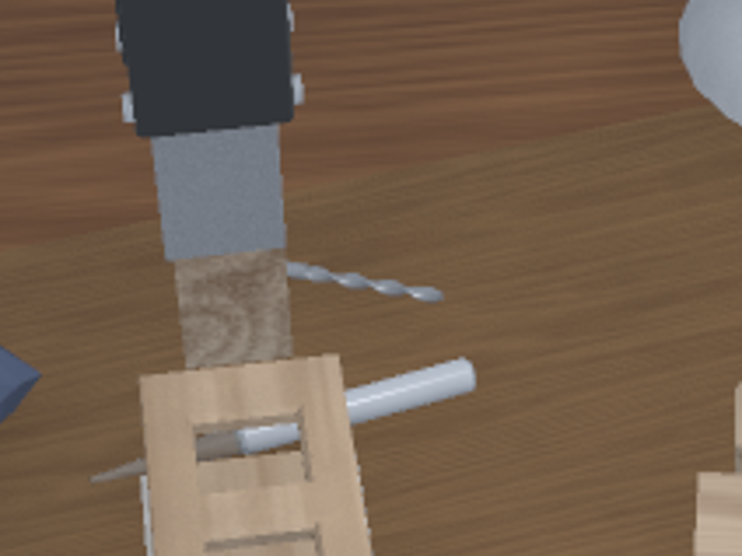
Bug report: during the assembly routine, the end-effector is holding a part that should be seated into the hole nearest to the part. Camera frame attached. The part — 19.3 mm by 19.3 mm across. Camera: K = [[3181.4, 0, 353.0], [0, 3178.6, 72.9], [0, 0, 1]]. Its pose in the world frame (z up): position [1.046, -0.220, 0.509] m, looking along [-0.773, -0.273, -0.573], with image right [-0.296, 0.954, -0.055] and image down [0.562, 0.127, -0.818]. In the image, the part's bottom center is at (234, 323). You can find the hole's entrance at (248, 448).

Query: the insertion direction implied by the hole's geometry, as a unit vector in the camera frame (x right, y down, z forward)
[0.05, 0.82, 0.57]
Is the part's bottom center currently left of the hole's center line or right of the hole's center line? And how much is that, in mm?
left, 0.2 mm
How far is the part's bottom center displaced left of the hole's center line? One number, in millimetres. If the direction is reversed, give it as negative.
0.2
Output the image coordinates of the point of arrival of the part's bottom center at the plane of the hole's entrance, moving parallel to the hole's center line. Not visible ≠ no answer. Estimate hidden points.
(247, 449)
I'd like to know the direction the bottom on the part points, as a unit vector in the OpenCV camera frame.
[0.03, 0.66, 0.75]
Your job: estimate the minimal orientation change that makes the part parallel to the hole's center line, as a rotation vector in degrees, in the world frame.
[5, -12, 0]
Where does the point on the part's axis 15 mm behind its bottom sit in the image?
(230, 272)
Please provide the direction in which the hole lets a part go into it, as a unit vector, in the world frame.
[0.00, 0.00, -1.00]
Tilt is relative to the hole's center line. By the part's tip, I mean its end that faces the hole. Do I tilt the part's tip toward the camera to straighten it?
Yes.
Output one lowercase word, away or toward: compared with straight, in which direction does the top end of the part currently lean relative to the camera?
toward
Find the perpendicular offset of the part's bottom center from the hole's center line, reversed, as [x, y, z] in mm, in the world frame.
[-0.2, 0.1, 0.0]
